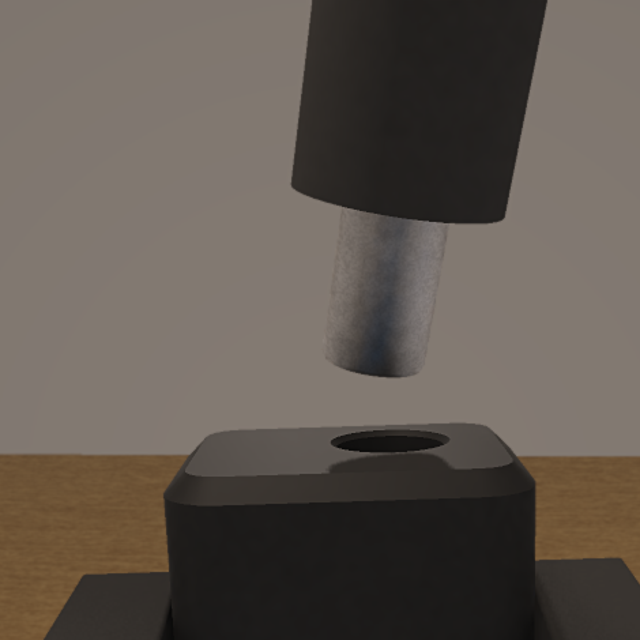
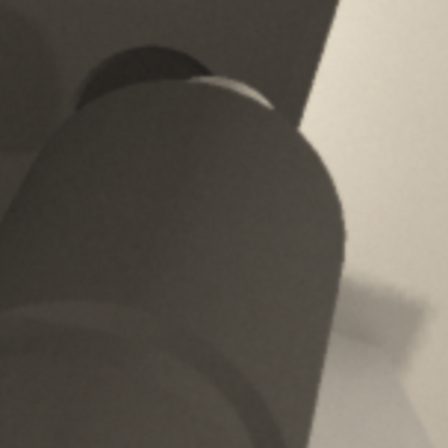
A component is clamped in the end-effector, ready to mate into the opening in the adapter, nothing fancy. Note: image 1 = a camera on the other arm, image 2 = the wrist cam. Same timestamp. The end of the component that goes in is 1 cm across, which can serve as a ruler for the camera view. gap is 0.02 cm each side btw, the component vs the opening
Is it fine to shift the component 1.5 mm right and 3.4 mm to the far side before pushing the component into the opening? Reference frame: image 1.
Not yet. That move goes the wrong way. Swing the component's back end 10.0 degrees left and 10.0 degrees to the far side, pivoting on its tip. Move the component 1.5 mm right and 3.4 mm to the near side. Then guide it straight in.
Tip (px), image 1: x=372, y=361
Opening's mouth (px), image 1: x=389, y=440
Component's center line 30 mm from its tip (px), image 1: x=424, y=28
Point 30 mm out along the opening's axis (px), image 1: x=382, y=109
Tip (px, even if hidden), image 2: x=212, y=146
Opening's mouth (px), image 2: x=148, y=128
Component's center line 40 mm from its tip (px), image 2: x=114, y=418
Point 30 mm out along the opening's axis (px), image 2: x=186, y=249
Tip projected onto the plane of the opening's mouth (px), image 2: x=202, y=121
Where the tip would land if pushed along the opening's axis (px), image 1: x=374, y=434
